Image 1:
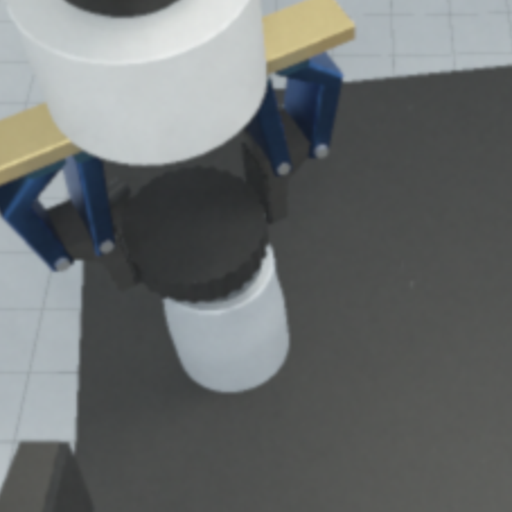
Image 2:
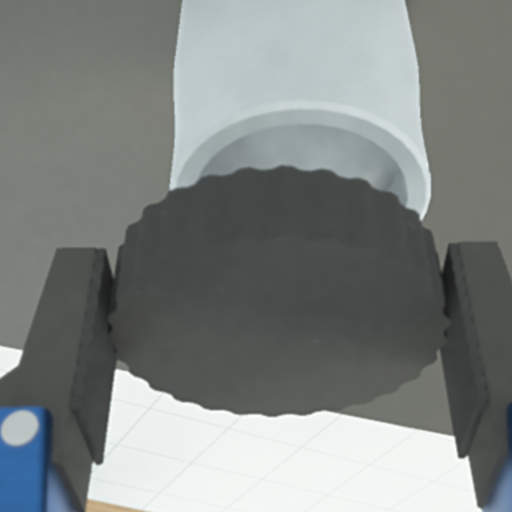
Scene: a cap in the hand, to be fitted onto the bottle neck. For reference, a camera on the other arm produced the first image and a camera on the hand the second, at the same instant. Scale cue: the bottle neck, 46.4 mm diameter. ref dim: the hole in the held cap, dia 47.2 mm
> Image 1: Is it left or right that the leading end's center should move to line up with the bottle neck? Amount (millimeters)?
4.0 mm right
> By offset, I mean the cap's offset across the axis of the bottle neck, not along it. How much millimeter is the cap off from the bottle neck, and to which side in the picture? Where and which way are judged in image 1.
4.0 mm to the left
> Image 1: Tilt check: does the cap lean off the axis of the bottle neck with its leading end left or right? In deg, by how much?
1° left
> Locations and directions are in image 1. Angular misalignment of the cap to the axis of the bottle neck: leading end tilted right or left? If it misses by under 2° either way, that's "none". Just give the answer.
none
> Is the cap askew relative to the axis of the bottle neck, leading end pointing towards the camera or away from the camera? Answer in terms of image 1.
Away
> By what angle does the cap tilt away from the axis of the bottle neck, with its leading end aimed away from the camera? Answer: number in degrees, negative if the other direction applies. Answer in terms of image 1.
2
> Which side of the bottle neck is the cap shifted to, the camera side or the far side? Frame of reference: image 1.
The camera side, 1.4 mm.
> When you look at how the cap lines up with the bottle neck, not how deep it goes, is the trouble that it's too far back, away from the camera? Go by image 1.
No
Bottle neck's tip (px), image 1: (214,262)
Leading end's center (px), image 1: (198,243)
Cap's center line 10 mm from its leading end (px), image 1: (194,227)
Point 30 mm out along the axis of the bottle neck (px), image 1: (201,212)
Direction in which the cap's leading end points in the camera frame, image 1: [0.01, 0.46, 0.89]
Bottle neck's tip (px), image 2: (300,203)
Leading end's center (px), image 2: (277,273)
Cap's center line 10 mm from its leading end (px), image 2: (278,325)
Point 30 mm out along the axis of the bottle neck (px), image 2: (306,347)
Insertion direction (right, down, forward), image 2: [-0.01, -0.71, 0.71]
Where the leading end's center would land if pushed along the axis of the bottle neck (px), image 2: (276,205)
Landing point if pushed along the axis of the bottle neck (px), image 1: (204,267)
